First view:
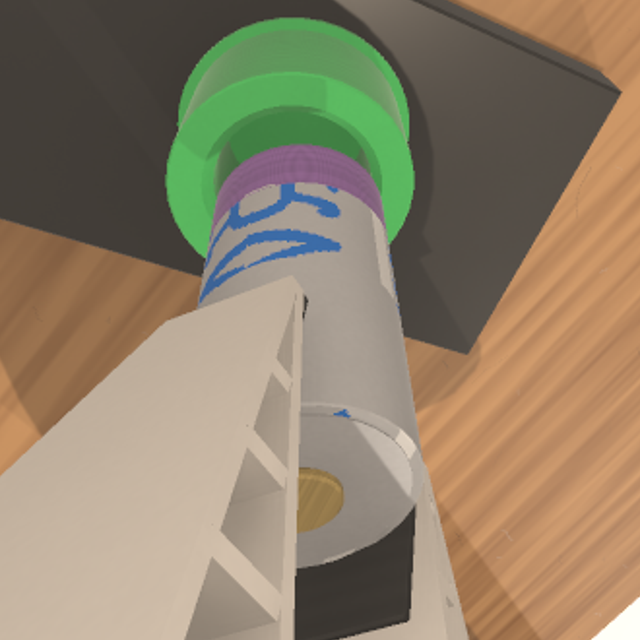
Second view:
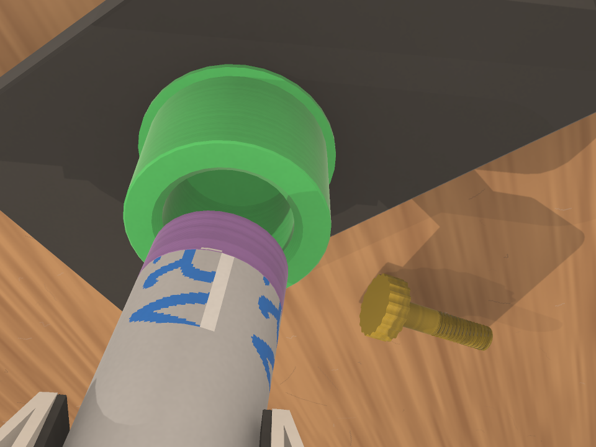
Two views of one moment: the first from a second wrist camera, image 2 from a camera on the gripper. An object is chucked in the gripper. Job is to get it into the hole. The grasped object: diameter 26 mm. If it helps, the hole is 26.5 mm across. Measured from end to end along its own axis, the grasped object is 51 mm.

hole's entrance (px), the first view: (293, 187)
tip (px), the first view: (300, 213)
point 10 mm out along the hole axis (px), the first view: (292, 216)
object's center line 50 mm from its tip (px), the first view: (298, 495)
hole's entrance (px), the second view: (227, 229)
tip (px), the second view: (219, 265)
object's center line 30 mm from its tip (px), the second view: (181, 396)
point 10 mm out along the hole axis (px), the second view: (222, 264)
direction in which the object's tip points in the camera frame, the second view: [0.09, -0.60, 0.79]
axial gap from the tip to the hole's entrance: 9.1 mm
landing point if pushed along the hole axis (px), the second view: (224, 233)
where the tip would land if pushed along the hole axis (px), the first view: (301, 187)
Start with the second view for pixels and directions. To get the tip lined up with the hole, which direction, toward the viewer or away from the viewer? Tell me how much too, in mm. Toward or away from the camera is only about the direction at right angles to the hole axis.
toward, 1.2 mm
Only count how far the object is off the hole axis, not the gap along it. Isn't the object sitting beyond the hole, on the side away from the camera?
Yes
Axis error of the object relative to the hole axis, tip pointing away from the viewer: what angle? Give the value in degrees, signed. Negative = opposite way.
1.7
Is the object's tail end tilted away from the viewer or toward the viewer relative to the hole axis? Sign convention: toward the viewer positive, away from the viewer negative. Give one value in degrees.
1.7
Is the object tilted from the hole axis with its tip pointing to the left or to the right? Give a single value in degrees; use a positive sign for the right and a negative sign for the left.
5.5
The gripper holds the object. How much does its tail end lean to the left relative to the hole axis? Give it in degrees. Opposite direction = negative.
5.5
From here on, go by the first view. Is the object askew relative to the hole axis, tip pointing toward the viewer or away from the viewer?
toward
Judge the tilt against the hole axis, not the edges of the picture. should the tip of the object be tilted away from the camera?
yes
